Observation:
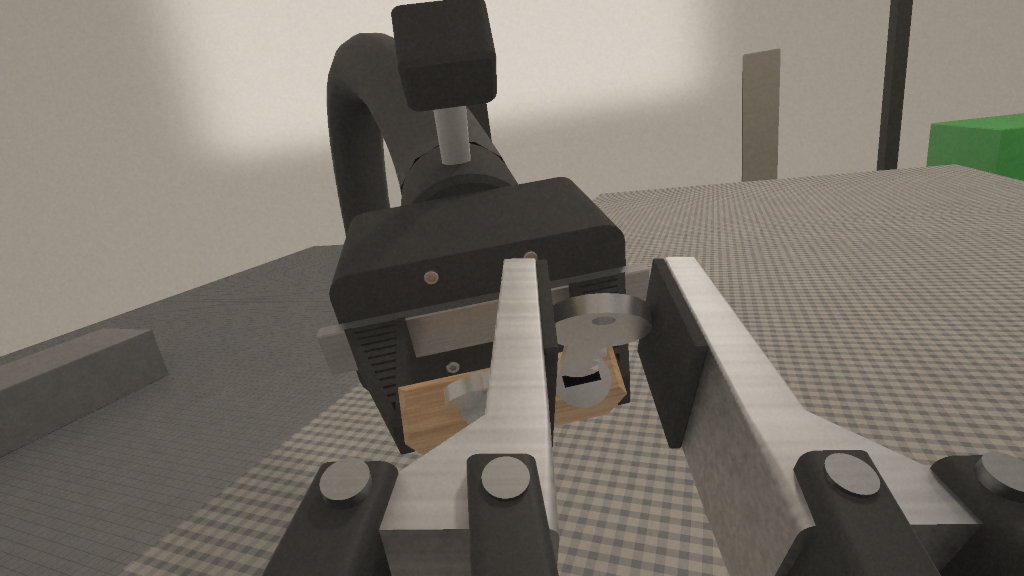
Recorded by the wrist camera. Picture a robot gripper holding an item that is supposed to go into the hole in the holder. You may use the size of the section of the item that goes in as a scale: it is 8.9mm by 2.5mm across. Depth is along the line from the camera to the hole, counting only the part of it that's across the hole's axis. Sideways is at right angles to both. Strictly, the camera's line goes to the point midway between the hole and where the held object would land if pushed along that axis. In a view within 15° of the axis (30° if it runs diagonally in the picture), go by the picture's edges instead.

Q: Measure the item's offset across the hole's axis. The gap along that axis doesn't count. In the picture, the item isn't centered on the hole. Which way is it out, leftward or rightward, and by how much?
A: Leftward, 2 mm
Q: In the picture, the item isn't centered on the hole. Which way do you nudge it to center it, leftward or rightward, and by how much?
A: Rightward, 2 mm
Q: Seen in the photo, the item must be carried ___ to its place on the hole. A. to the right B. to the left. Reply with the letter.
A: A
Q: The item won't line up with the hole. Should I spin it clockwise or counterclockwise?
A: Spin it 12° counterclockwise.
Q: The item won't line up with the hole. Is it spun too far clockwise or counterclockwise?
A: It's spun 12° too far clockwise.
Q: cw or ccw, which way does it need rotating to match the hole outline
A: ccw
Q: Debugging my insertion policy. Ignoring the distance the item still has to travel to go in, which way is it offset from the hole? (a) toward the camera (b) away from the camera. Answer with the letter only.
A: a
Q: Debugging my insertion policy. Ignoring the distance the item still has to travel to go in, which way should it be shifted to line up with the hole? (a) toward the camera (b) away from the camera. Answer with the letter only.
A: b
